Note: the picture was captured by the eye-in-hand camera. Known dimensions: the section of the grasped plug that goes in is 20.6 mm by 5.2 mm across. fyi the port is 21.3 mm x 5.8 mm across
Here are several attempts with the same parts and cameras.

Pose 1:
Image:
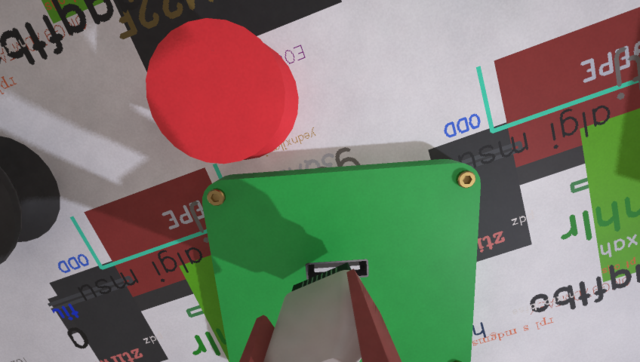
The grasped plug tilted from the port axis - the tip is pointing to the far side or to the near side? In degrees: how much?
0°
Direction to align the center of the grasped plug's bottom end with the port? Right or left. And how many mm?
Right, 5.0 mm
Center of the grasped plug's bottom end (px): x=323, y=279
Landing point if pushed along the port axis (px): x=323, y=269
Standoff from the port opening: 6.5 mm

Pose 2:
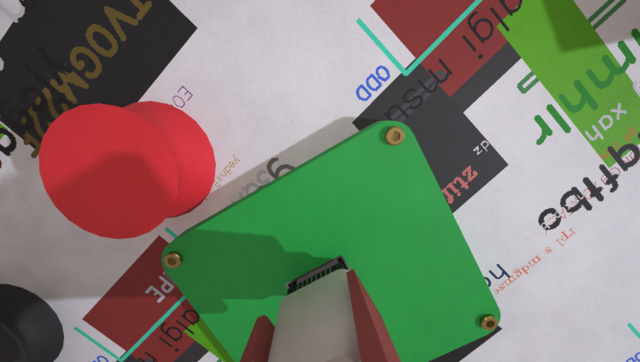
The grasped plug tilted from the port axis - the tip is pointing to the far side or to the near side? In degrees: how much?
0°
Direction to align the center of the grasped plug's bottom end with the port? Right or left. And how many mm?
0.0 mm
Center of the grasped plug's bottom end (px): x=317, y=281
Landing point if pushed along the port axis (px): x=317, y=277
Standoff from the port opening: 2.2 mm

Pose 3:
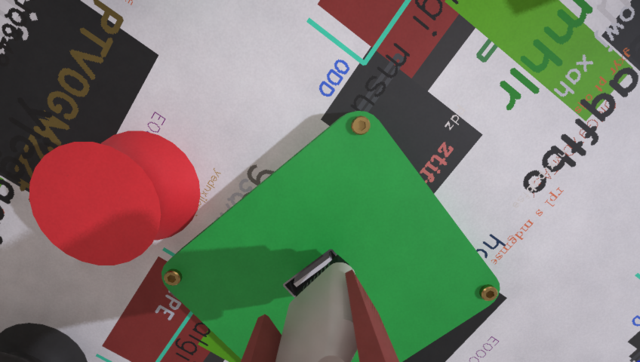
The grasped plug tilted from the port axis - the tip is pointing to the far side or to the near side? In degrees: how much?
Near side, 3°
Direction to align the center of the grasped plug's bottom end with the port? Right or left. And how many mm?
Left, 3.3 mm
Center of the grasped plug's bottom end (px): x=322, y=278
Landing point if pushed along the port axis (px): x=321, y=270
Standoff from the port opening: 4.9 mm

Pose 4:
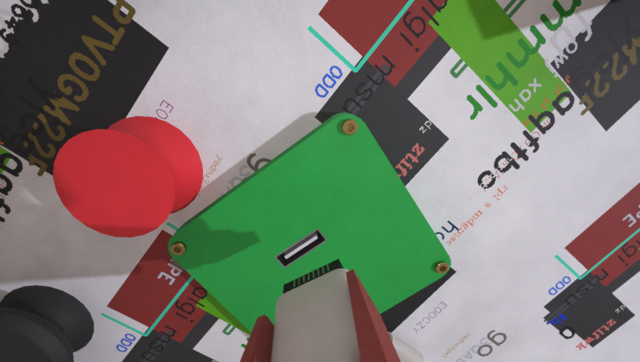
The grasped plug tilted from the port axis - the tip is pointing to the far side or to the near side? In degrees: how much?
0°
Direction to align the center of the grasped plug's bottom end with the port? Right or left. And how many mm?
Left, 4.5 mm
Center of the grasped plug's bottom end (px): x=314, y=277
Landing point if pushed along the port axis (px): x=311, y=241
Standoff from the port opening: 24.2 mm

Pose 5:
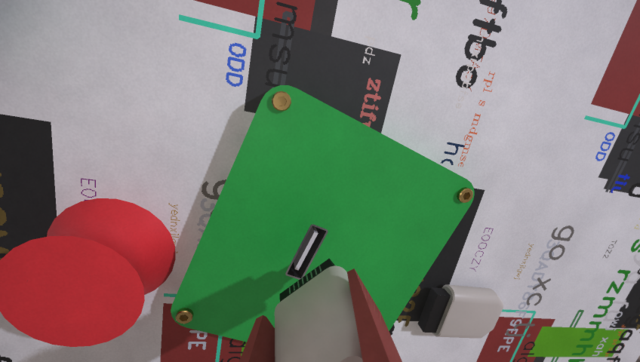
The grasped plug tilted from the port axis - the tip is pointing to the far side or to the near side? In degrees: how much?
Far side, 3°
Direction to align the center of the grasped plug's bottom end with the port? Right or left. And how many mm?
Right, 1.5 mm
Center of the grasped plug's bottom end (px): x=308, y=280
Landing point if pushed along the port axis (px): x=305, y=263
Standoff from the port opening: 10.1 mm

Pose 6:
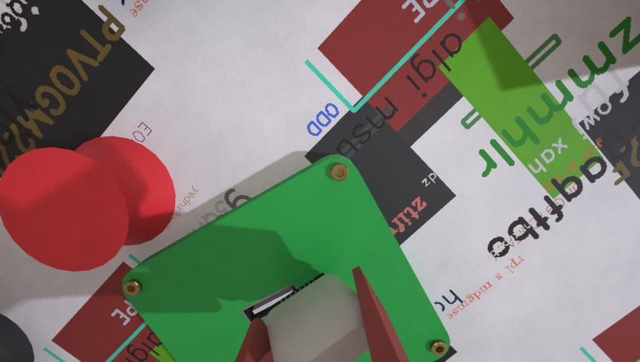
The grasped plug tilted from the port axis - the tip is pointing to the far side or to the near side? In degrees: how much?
Far side, 16°
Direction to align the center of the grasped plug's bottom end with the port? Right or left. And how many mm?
Left, 8.9 mm
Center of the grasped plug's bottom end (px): x=300, y=295
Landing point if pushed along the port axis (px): x=301, y=287
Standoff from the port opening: 4.8 mm

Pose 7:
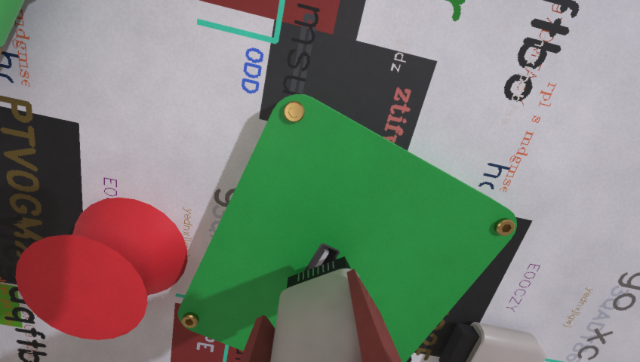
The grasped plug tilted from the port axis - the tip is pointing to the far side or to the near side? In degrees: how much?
Near side, 6°
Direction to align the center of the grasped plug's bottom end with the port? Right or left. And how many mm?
Left, 1.3 mm
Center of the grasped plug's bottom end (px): x=319, y=271
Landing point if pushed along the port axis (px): x=318, y=268
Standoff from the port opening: 2.0 mm

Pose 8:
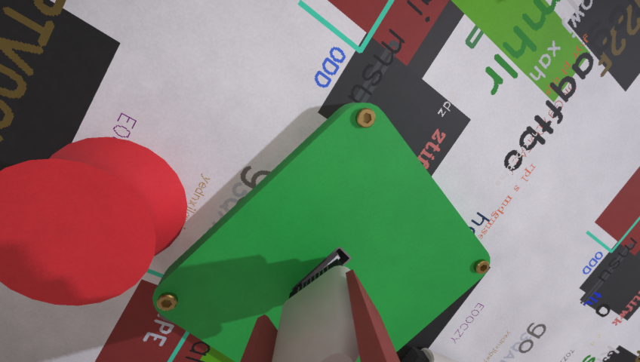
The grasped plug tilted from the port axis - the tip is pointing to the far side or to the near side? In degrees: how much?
Far side, 6°
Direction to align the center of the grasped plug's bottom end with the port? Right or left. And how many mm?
Right, 2.0 mm
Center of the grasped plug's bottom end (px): x=317, y=281
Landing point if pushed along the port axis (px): x=316, y=278
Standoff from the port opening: 1.8 mm
